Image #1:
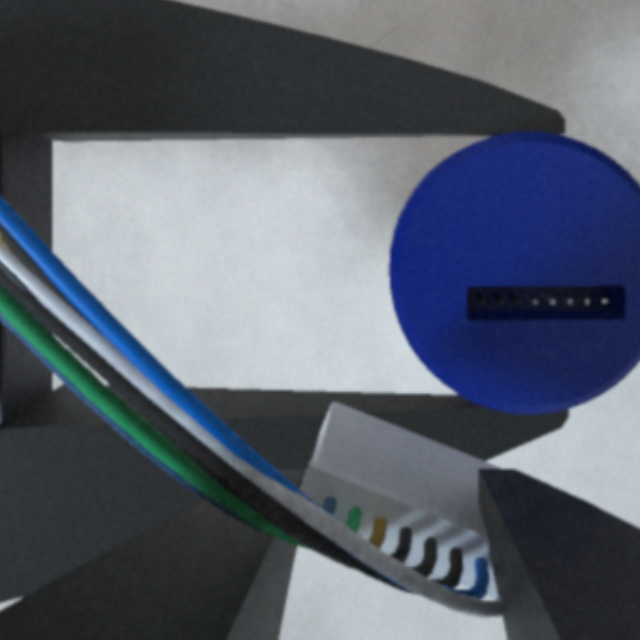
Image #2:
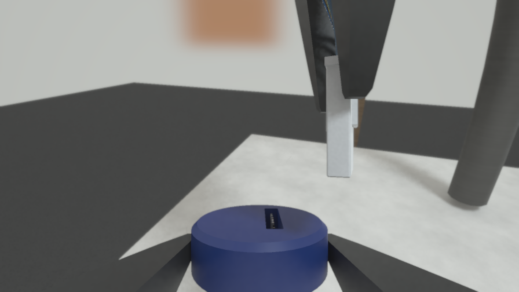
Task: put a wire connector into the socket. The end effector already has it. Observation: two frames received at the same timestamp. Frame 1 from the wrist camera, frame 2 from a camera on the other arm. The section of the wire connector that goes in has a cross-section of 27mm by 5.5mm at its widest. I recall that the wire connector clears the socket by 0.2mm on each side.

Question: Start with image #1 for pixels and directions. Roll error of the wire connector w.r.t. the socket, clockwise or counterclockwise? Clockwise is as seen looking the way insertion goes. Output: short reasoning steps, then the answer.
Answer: Across its leading end, its midline runs from (325, 417) to (496, 485)
Matched to the socket, that would run from (319, 452) to (503, 451)
So it's rolled about 22° clockwise
Answer: Clockwise
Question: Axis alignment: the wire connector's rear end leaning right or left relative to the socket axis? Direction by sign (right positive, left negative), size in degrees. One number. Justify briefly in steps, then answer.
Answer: Leading end at (411, 451)
20 mm back along its center line: (415, 506)
If it were straight, that would be at (415, 506)
The difference has a component of 0.0 px left
At about 8.2 px/mm, that's 0.0 / 8.2 = 0.0 mm
Its rear end leans asin(0.0 / 20) = 0° that way
Answer: 0
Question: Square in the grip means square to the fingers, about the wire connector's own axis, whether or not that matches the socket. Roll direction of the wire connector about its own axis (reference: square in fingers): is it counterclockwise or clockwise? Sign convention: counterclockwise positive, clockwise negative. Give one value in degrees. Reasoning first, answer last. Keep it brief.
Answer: Across its leading end, its midline runs from (325, 417) to (496, 485)
Square in the fingers, that would run from (319, 452) to (503, 451)
So it's rolled about 22° clockwise
Answer: -22
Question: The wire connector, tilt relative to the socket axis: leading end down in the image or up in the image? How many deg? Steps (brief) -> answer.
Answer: Leading end at (411, 451)
20 mm back along its center line: (415, 506)
If it were straight, that would be at (415, 506)
The difference has a component of 0.0 px down in the image
At about 8.27 px/mm, that's 0.0 / 8.27 = 0.0 mm
Its rear end leans asin(0.0 / 20) = 0° that way
Answer: 0 deg
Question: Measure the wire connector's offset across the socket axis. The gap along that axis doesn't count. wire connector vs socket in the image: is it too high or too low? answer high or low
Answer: low
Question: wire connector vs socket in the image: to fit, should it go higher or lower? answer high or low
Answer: high
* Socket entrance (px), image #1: (546, 303)
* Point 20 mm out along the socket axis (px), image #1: (572, 323)
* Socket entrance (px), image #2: (272, 217)
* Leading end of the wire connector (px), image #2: (342, 172)
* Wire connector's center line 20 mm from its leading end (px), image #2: (341, 102)
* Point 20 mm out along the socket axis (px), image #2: (272, 165)
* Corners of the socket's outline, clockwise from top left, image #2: (264, 208), (277, 208), (283, 229), (266, 229)
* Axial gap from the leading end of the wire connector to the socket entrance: 19.8 mm
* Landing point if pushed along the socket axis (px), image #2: (342, 241)
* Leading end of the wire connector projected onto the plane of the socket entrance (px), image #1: (408, 413)
